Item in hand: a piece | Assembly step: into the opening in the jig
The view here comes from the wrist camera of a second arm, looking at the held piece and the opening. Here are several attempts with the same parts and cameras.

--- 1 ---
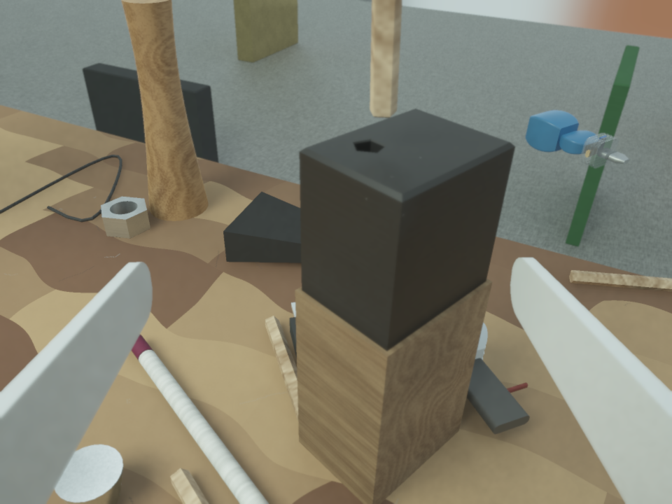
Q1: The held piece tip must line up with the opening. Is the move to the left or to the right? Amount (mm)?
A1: Left, 3.2 mm

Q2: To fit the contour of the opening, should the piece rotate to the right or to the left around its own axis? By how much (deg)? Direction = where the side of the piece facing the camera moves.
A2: Left, 1°

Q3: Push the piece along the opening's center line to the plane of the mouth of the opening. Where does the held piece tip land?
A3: (380, 144)

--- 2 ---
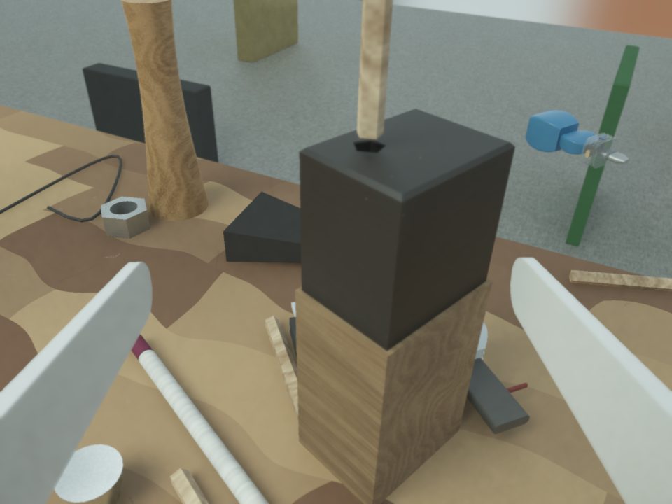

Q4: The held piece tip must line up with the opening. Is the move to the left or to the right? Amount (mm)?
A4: 0.0 mm

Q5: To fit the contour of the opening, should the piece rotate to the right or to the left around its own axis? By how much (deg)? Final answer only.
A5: 0°

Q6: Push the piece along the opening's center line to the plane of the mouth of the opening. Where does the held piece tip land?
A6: (368, 146)

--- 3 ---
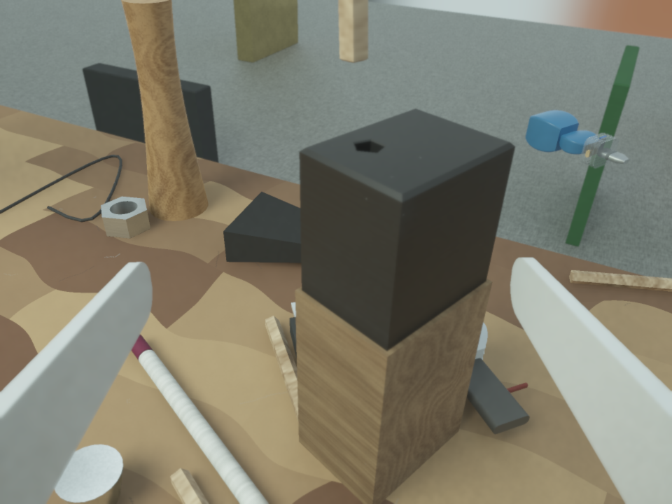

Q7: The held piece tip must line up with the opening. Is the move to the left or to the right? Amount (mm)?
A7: Right, 5.0 mm

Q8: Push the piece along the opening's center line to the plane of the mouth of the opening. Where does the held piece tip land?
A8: (351, 138)

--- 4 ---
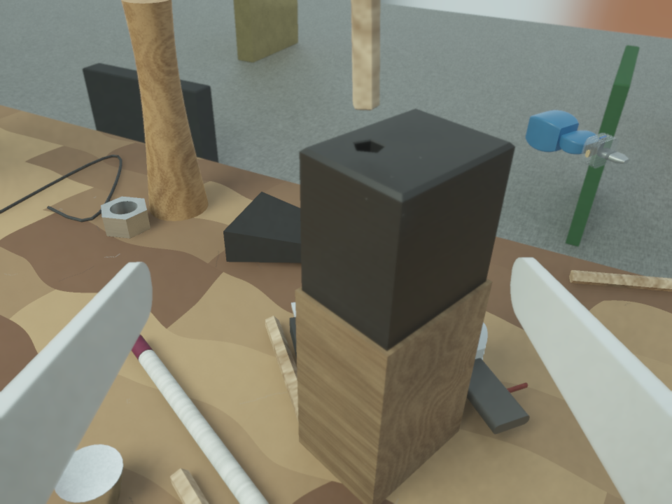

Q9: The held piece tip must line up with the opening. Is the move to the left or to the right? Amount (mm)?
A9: Right, 1.5 mm

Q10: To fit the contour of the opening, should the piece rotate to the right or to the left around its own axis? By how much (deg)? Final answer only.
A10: Right, 3°

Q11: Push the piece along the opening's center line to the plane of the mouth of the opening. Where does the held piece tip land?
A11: (363, 143)

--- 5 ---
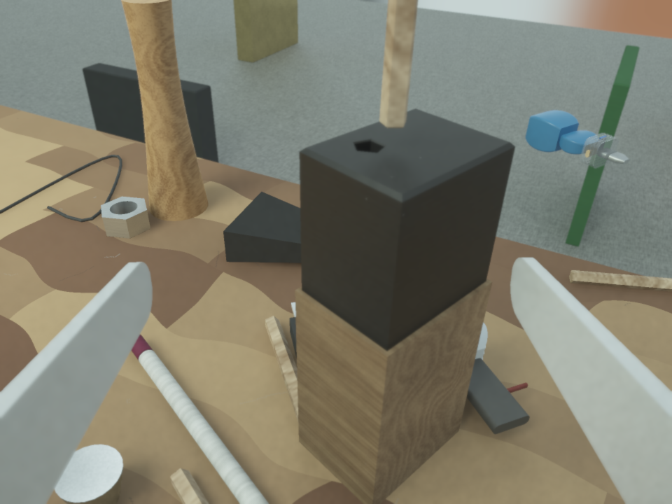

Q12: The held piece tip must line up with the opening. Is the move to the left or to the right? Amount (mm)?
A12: Left, 6.1 mm

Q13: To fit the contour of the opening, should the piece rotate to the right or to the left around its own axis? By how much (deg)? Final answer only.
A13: Left, 14°

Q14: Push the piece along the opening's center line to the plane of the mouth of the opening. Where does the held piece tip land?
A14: (391, 145)

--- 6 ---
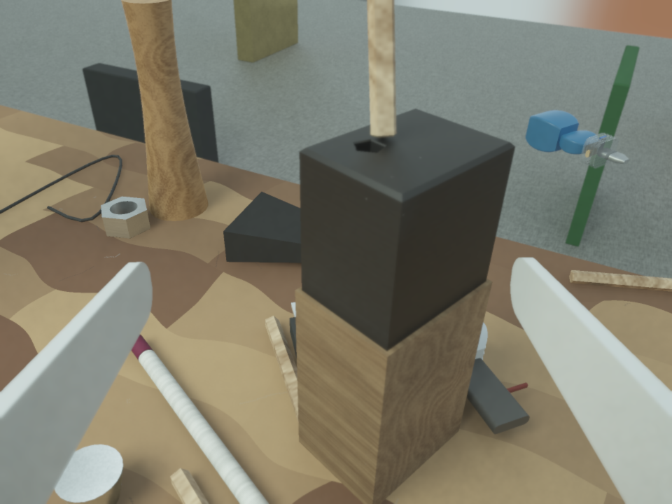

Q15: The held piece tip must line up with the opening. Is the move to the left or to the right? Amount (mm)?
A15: Left, 4.1 mm

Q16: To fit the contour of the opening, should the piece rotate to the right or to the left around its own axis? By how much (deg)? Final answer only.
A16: Left, 15°

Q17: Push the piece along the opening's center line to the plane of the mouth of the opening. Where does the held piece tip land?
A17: (383, 140)

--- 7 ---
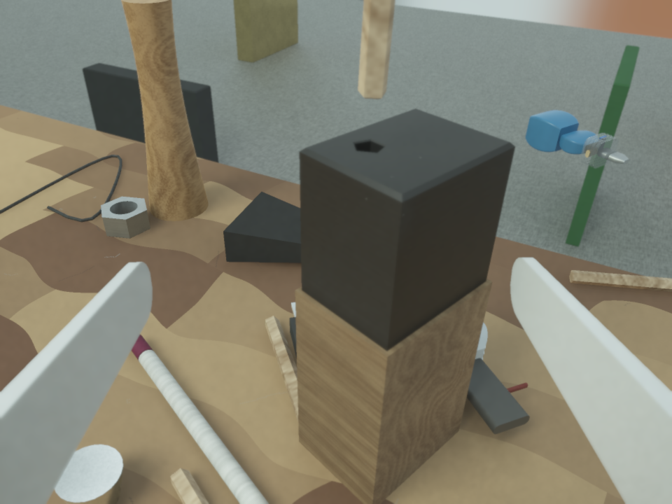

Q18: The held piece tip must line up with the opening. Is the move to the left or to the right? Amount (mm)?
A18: Left, 0.1 mm

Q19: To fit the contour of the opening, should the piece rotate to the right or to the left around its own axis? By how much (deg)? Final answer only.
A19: Left, 10°

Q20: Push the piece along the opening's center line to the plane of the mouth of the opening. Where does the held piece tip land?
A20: (368, 150)
